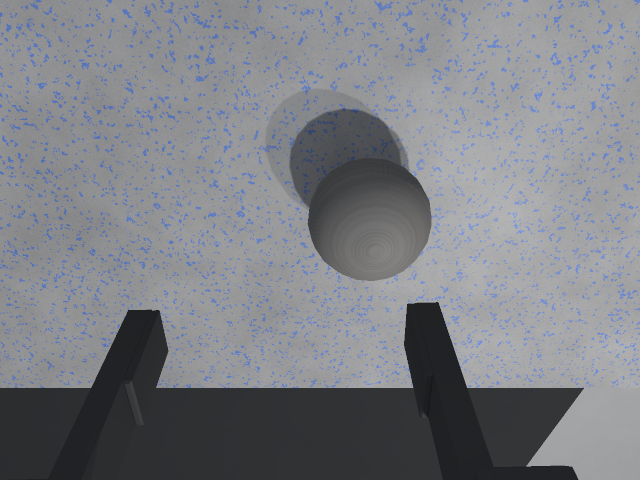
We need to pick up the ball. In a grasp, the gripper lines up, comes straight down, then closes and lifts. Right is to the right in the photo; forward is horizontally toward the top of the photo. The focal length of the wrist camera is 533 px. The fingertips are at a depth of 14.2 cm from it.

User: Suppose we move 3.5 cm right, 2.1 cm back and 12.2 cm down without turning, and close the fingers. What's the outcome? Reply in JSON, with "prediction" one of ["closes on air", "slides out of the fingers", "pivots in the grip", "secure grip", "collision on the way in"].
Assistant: {"prediction": "secure grip"}

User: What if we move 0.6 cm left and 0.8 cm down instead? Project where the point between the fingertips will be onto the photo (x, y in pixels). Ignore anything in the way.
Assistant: [263, 309]

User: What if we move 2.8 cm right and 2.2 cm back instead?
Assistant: [383, 385]
